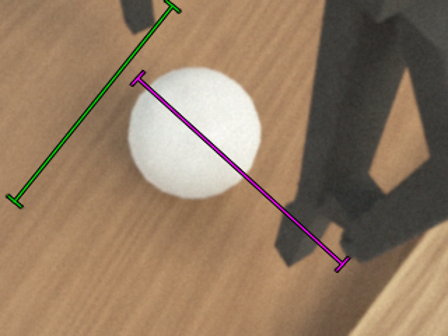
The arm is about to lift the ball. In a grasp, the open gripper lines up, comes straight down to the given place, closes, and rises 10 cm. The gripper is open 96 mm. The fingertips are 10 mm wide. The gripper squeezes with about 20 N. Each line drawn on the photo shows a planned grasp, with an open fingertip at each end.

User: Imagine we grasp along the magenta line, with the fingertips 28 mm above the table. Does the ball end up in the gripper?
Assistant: Yes
